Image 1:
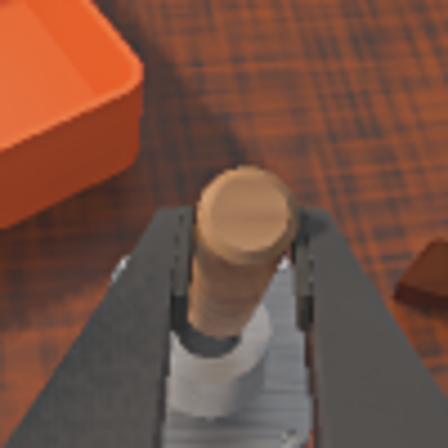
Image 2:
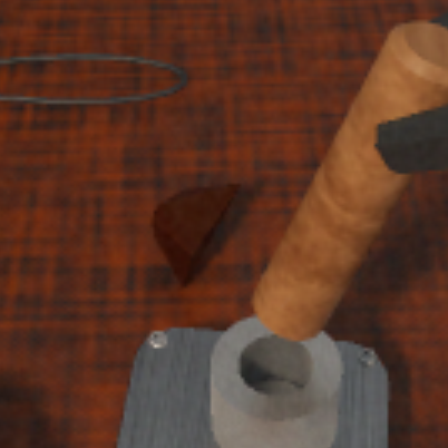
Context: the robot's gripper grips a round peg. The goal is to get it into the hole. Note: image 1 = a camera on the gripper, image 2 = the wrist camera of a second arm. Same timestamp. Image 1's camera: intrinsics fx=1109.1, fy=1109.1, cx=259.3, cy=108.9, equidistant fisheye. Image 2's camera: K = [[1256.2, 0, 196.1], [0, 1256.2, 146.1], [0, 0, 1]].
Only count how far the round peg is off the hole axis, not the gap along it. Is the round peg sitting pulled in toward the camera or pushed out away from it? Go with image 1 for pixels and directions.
Pulled in toward the camera, 1.6 mm.
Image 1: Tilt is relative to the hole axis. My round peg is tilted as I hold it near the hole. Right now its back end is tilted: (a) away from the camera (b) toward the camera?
b
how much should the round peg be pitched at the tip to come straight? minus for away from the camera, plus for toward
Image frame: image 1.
+18°
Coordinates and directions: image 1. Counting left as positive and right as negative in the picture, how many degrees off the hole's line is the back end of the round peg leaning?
-3°
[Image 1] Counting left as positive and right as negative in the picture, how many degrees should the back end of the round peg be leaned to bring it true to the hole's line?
3°
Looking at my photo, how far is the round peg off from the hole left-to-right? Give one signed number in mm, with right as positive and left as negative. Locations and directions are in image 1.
+2.3 mm
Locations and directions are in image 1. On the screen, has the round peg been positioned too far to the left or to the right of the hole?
It has been positioned too far to the right.
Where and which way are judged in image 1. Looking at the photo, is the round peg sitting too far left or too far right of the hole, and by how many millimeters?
Too far right, 2.3 mm
